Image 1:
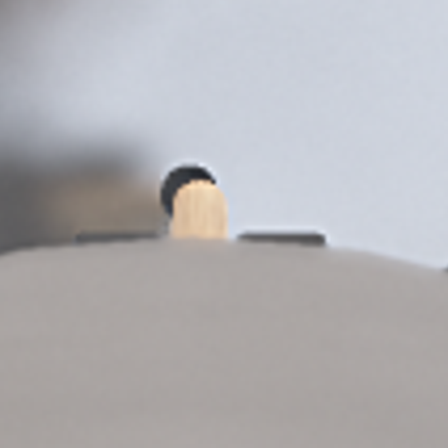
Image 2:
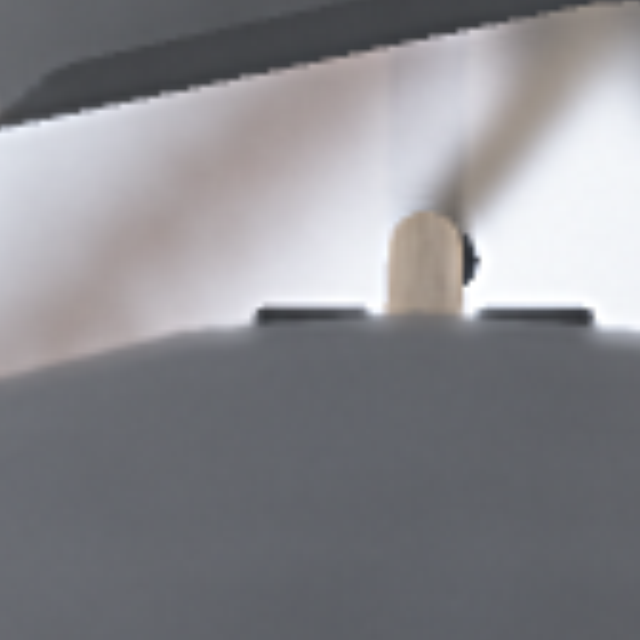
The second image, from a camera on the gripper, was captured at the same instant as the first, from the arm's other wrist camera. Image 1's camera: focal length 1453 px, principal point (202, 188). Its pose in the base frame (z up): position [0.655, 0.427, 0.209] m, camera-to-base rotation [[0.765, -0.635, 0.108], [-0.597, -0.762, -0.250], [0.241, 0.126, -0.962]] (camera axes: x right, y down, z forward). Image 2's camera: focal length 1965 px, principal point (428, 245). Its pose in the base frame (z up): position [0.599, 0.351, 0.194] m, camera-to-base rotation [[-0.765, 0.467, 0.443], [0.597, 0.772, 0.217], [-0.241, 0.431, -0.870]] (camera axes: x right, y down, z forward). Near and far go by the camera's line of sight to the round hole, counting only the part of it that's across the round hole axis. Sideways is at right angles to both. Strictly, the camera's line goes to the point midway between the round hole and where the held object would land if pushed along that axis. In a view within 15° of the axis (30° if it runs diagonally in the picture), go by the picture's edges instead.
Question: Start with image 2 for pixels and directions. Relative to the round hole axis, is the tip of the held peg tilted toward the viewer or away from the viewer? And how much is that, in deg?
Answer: Away, 15°

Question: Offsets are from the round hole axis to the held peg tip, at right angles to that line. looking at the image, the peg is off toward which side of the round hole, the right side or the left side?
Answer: the left side

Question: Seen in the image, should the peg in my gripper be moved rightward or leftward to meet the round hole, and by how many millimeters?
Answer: Rightward, 2 mm
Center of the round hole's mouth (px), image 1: (188, 193)
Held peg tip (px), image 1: (200, 206)
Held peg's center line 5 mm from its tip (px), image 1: (200, 220)
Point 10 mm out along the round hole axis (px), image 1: (211, 205)
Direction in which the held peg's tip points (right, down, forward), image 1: [0.00, -0.29, 0.96]
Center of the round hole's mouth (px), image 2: (440, 258)
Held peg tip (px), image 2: (424, 246)
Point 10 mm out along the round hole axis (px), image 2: (409, 314)
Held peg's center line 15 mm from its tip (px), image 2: (424, 306)
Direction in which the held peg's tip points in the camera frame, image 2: [0.00, -0.29, 0.96]
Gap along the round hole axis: 1 mm
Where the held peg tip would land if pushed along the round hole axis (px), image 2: (427, 241)
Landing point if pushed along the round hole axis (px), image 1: (198, 205)

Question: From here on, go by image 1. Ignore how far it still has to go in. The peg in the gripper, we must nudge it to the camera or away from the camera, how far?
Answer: To the camera, 2 mm.

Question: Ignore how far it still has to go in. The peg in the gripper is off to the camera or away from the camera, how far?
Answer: Away from the camera, 2 mm.
